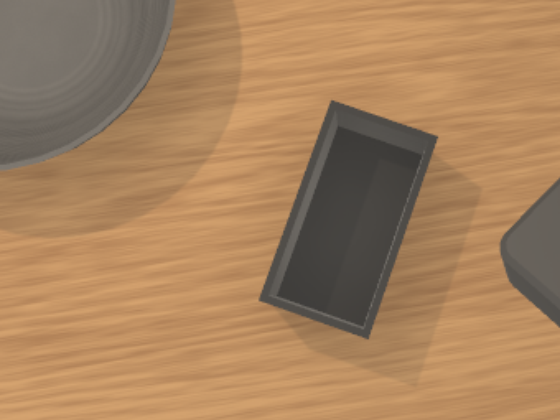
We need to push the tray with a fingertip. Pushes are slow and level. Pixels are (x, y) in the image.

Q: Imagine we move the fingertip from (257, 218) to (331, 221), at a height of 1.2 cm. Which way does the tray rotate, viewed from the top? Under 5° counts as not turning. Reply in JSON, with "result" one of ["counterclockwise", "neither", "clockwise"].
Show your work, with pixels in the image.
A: In the image, it goes mostly right.
The center of mass is at (350, 222).
The push's line passes through the center of mass.
Pushing right, through the center of mass, slides it with almost no turn.
Answer: {"result": "neither"}
